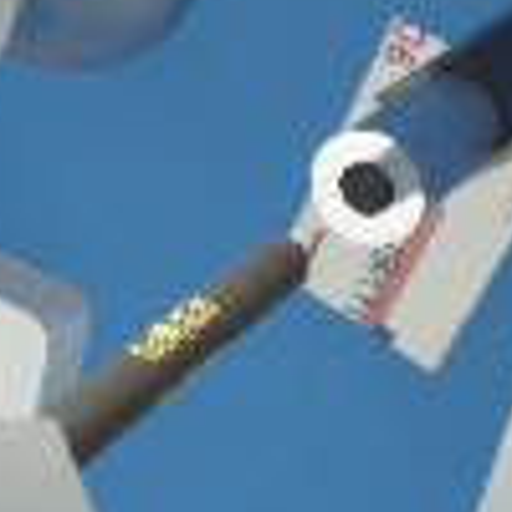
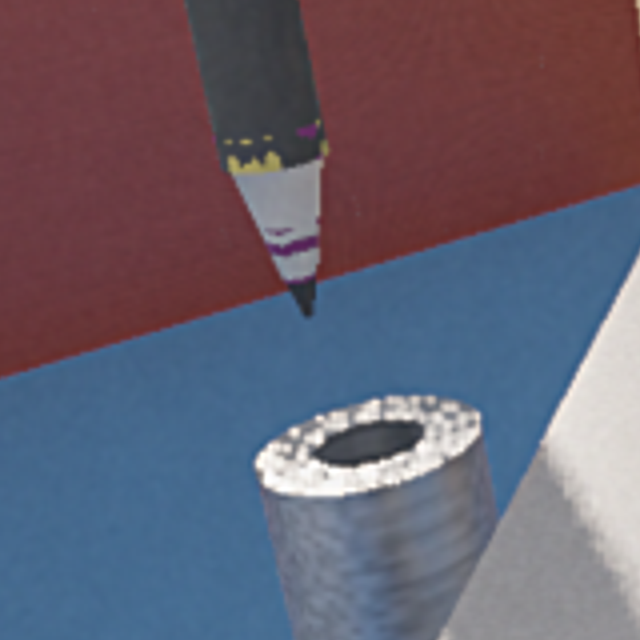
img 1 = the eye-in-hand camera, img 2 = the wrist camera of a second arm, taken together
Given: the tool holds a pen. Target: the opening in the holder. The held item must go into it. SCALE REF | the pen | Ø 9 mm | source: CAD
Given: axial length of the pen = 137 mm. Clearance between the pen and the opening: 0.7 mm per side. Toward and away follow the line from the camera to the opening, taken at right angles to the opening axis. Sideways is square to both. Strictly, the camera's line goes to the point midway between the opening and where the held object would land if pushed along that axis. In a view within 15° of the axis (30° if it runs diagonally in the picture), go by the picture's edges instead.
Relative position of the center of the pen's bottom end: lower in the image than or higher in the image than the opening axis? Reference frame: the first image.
Lower
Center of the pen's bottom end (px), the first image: (321, 232)
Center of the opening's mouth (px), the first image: (366, 188)
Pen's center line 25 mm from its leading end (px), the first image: (257, 284)
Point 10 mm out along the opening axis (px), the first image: (344, 206)
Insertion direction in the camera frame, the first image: [0.56, -0.47, 0.68]
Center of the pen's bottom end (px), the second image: (308, 316)
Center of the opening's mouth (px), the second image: (369, 442)
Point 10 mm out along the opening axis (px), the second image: (349, 345)
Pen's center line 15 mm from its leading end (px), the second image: (275, 157)
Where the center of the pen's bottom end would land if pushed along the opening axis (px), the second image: (339, 462)
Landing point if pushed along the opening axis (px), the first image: (355, 206)
